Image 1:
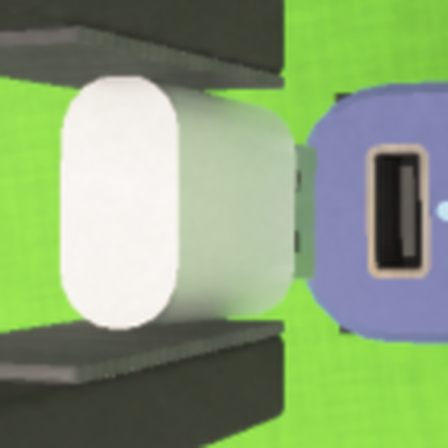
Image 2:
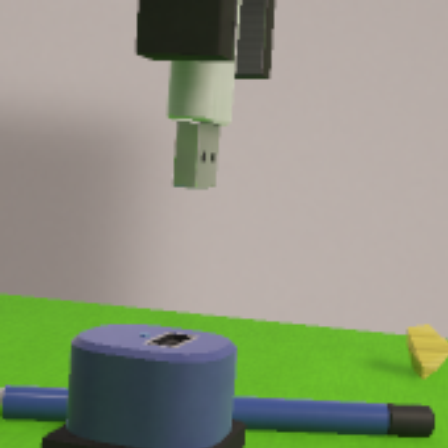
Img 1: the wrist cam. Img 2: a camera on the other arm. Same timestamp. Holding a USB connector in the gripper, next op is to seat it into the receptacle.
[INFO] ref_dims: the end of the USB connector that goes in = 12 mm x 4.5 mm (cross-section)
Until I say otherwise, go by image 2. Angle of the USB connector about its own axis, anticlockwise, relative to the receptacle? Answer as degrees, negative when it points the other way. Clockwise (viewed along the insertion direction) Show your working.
Across its leading end, its midline runs from x=183, y=185 to x=205, y=188
Matched to the receptacle, that would run from x=183, y=185 to x=206, y=188
So it's rolled about 1° clockwise
So: -1
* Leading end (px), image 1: x=292, y=213
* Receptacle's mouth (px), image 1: x=398, y=211
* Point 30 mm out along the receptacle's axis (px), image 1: x=315, y=213
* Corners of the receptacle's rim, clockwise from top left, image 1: x=373, y=152, x=420, y=151, x=422, y=270, x=375, y=271
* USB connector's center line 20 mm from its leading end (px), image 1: x=211, y=207
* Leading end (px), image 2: x=194, y=187
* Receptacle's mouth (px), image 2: x=171, y=339
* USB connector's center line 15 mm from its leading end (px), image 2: x=200, y=105
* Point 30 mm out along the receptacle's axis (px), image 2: x=183, y=182
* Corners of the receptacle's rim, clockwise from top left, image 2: x=146, y=343, x=170, y=333, x=195, y=336, x=173, y=347
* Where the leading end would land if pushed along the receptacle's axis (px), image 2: x=183, y=341
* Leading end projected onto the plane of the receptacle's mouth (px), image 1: x=377, y=211
